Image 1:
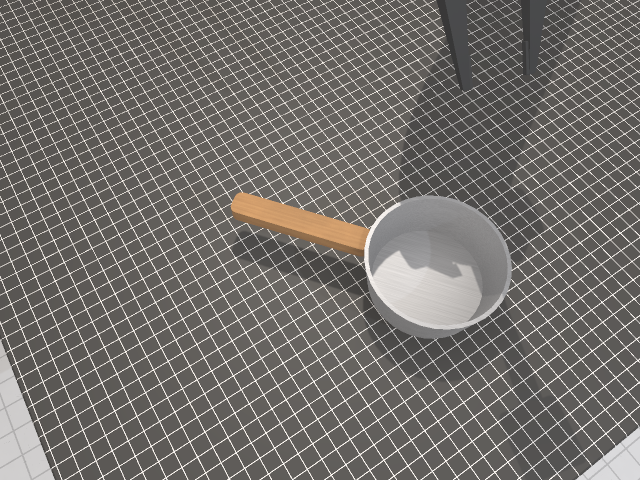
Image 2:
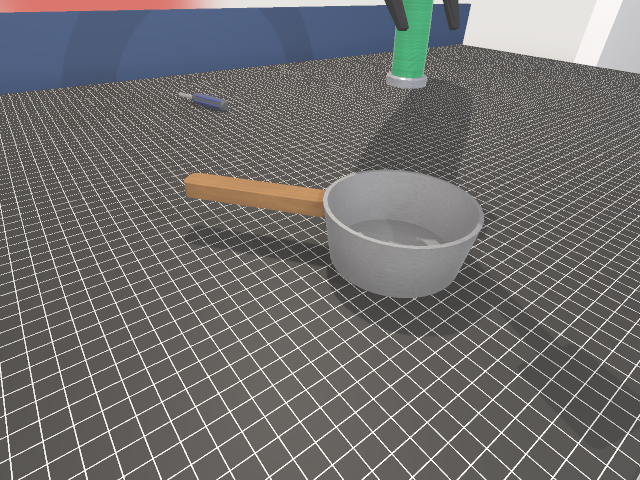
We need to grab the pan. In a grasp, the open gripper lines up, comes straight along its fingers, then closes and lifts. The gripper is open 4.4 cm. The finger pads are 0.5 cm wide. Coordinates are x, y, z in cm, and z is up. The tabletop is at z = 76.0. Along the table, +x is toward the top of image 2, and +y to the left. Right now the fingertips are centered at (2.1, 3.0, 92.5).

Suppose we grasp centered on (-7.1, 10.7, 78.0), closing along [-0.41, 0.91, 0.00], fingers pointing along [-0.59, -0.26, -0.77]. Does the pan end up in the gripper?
No
